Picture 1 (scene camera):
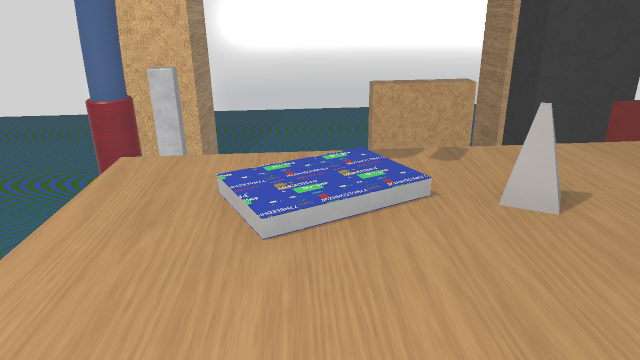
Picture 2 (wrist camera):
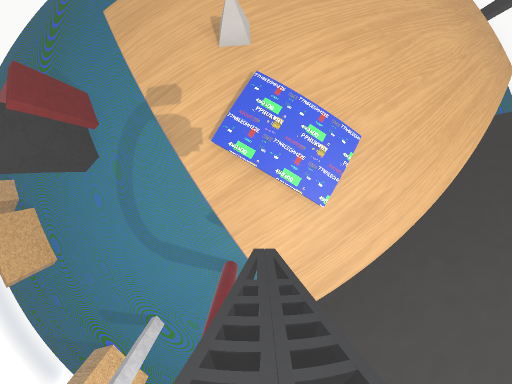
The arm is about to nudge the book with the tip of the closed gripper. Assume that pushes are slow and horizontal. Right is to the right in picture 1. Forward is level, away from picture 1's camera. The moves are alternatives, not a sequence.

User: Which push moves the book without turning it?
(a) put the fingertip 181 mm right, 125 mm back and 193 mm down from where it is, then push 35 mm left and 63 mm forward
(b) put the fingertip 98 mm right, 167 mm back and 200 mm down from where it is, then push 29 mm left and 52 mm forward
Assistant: (b)

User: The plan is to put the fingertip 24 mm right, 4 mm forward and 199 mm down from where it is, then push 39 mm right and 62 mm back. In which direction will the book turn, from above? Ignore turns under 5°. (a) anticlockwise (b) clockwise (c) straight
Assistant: b

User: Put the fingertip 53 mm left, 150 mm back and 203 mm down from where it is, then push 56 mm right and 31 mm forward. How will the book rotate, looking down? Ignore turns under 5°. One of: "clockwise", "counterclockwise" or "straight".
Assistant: straight
